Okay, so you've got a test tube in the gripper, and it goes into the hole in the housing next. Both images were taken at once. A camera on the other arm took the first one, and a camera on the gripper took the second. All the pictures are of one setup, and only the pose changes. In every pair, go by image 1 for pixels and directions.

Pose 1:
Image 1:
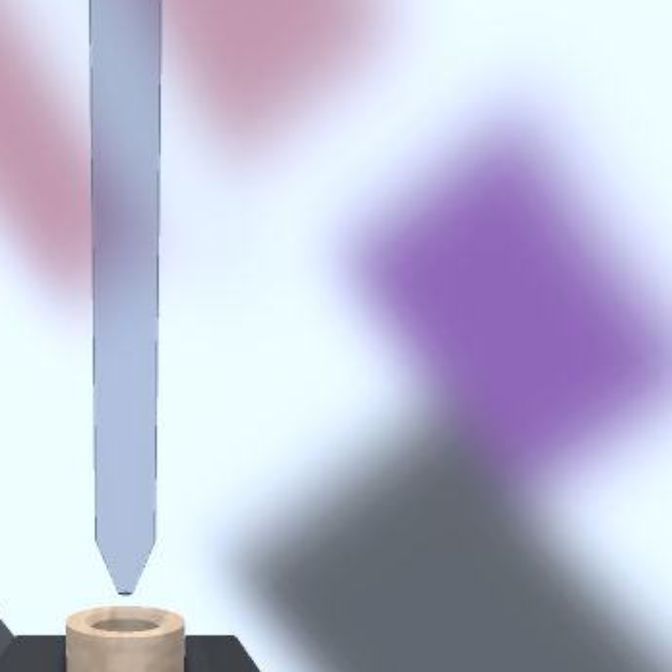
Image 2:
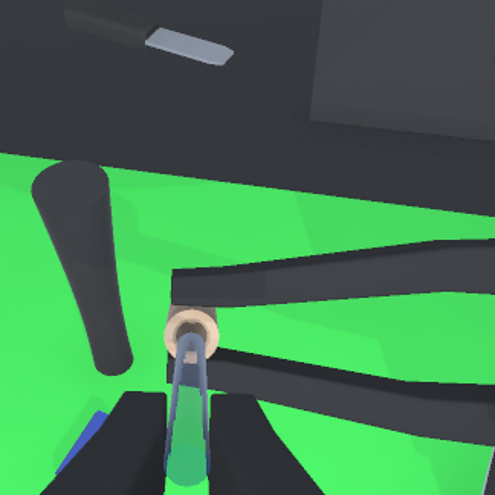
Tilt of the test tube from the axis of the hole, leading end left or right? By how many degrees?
0 degrees

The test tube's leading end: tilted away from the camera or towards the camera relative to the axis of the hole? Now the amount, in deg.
0 degrees

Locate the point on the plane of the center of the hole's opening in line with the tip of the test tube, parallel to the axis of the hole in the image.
(125, 620)

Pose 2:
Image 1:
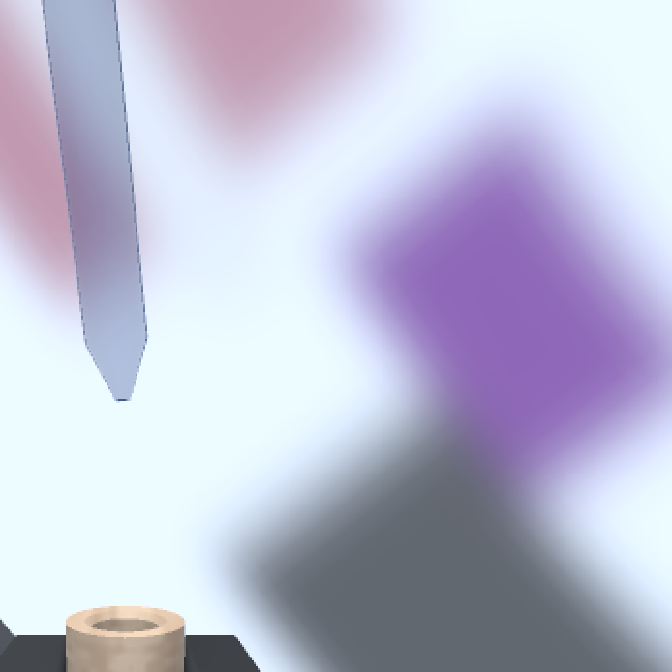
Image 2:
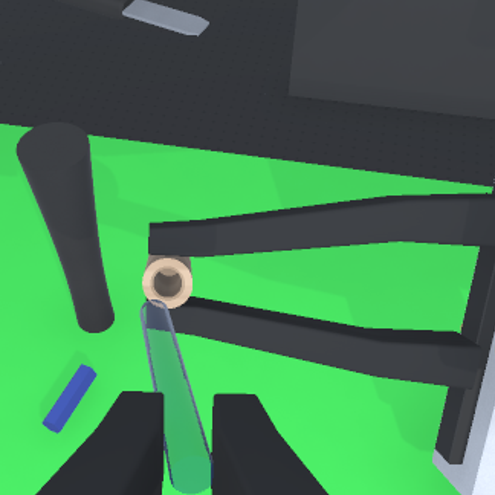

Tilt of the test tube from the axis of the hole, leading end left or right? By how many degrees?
right, 7 degrees

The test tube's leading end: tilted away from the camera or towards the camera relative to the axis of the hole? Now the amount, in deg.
away, 7 degrees

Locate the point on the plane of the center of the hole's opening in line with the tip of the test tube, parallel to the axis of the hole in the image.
(123, 613)
